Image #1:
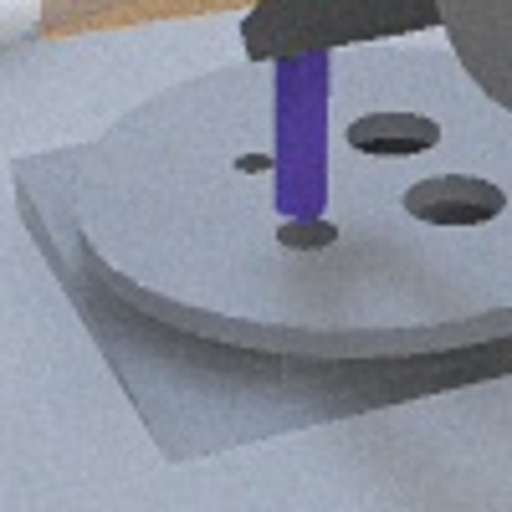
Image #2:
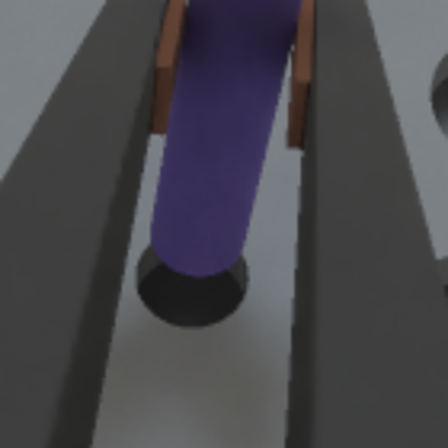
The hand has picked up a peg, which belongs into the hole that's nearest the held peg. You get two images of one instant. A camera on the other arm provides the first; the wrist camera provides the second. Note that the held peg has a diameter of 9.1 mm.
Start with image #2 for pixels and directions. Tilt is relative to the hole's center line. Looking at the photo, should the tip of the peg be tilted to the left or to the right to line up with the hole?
To the right.
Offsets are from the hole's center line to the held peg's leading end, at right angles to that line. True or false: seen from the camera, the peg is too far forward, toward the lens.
False
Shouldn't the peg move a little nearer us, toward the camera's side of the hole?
Yes
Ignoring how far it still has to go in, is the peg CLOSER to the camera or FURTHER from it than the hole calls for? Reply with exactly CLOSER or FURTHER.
FURTHER
